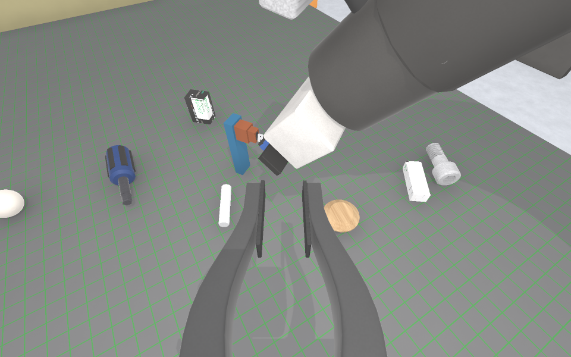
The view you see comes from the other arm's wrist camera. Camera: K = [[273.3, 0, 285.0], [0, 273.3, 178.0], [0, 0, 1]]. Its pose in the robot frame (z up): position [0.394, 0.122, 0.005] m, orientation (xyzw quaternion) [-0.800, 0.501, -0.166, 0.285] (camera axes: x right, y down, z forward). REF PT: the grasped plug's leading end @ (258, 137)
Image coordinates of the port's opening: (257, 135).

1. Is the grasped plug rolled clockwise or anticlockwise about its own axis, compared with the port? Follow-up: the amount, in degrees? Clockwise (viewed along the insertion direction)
Can't tell exactly from this view: somewhere between 49° clockwise and 7° anticlockwise. A closer look or another angle would help.
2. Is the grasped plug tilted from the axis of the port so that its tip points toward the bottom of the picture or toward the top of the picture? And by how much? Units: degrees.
Unclear from this view: somewhere between 16° up and 15° down. I'd look again from closer, or from another side.
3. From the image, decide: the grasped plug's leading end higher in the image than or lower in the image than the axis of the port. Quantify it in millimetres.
1 mm lower
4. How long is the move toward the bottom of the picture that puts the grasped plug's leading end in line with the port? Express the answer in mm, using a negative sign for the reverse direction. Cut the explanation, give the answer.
-1
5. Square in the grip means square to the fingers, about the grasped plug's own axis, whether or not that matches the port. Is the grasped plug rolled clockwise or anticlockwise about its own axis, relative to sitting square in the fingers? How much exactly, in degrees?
Unclear from this view: probably between 59° clockwise and 3° clockwise. A closer look or another angle would help.
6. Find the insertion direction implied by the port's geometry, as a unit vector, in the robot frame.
[0.00, 1.00, 0.00]
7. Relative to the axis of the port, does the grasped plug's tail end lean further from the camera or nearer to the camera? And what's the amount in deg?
Can't tell exactly from this view: probably between 8° nearer and 23° further. I'd look again from closer, or from another side.
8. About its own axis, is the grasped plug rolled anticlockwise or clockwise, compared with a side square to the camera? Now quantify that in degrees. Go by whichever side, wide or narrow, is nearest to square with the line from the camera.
Hard to tell from this view: somewhere between 4° anticlockwise and 60° anticlockwise. I'd look again from closer, or from another side.
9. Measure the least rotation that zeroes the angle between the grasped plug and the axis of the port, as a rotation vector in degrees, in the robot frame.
[6, 0, -1]
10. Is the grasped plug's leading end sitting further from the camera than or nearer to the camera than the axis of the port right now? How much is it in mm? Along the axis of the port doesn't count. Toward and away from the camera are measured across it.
Unclear from this view: somewhere between 3 mm nearer and 7 mm further. I'd look again from closer, or from another side.
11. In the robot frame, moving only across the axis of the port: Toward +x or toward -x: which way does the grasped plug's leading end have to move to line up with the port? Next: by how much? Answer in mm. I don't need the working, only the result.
0 mm
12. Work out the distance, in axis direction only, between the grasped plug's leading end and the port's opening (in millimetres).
1
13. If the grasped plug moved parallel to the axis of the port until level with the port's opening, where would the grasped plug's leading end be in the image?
(257, 137)
